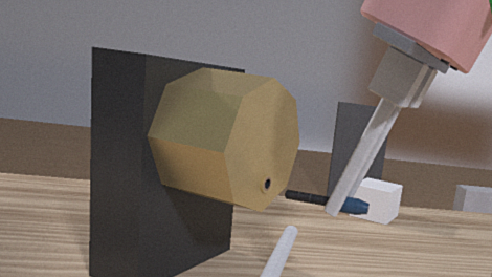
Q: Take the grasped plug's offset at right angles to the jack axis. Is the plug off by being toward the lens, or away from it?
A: Away from the lens, 3 mm.

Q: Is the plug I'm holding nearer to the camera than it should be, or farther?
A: It's farther than it should be.

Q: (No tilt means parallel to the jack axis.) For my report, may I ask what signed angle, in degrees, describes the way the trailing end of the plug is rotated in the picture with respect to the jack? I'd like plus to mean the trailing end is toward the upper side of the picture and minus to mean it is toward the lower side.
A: +3°

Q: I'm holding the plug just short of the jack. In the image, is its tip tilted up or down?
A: Down

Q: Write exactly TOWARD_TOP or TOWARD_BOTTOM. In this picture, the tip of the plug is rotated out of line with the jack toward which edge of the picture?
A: TOWARD_BOTTOM

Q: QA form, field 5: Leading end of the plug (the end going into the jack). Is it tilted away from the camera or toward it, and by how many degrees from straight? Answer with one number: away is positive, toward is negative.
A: -9°

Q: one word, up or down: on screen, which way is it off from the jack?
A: down

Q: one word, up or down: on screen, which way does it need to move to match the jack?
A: up

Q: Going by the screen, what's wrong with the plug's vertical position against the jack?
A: It's low
